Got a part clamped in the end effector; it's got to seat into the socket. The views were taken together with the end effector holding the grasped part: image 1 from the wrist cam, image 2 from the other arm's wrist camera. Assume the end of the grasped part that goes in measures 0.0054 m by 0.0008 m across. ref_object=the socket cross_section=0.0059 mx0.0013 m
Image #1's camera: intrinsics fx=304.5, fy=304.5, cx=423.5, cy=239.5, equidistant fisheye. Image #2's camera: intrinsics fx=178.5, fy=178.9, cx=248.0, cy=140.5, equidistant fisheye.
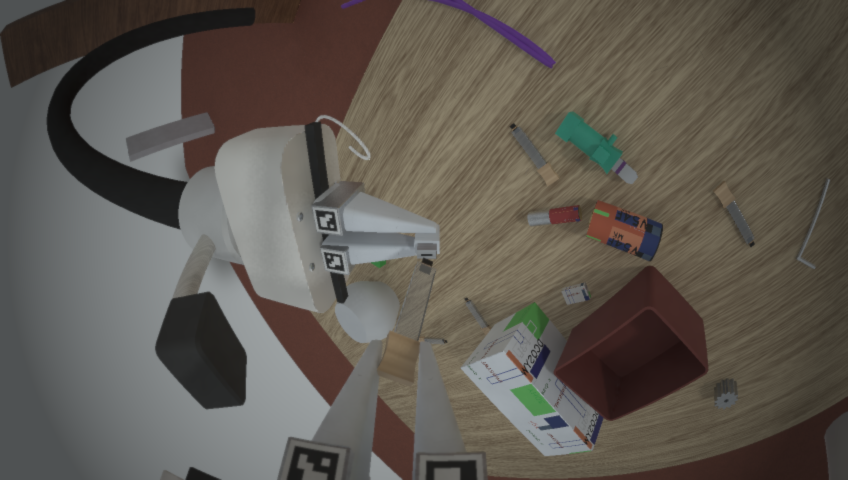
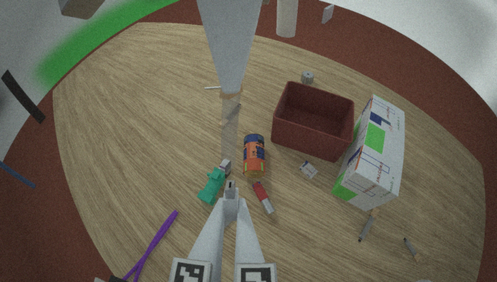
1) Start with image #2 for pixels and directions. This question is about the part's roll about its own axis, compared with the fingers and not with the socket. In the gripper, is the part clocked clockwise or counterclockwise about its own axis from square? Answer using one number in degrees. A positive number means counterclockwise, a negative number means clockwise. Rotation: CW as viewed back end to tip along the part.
-21

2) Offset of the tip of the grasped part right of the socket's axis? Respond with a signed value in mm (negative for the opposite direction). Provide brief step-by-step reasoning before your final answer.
Tip at (227, 175), socket at (230, 184)
Gap along the axis ≈ 5.7 mm
Pushed straight in, it lands at (228, 183)
Its miss has a component of 1.6 px left
Scale that way ≈ 1.71 px/mm
Offset = 1.6 / 1.71 = 0.9 mm
So: -0.9

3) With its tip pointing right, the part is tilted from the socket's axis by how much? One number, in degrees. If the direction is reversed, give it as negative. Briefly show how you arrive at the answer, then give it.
Tip at (227, 175)
30 mm back along its center line: (229, 128)
If it were straight, that would be at (225, 124)
The difference has a component of 4.5 px right
At about 2.05 px/mm, that's 4.5 / 2.05 = 2.2 mm
Its back end leans asin(2.2 / 30) = 4° that way, so its tip points left
So: -4

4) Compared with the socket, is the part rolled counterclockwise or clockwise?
Clockwise

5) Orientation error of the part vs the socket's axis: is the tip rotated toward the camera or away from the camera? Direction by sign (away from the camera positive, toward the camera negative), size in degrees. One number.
10

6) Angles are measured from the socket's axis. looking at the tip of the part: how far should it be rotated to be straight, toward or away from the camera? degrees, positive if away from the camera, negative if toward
-10°

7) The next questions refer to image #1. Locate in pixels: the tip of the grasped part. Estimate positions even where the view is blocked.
(428, 259)

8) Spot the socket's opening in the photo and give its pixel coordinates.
(426, 254)

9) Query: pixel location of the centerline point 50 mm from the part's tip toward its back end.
(403, 346)

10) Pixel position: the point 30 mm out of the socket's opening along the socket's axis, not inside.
(425, 295)

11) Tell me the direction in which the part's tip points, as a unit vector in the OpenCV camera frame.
[0.20, -0.61, 0.77]

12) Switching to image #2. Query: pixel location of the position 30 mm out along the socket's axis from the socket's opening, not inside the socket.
(227, 135)

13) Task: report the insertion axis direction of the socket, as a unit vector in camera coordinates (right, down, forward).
[0.00, 0.93, 0.37]

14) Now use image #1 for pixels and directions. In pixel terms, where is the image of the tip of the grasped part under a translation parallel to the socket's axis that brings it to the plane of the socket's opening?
(428, 253)
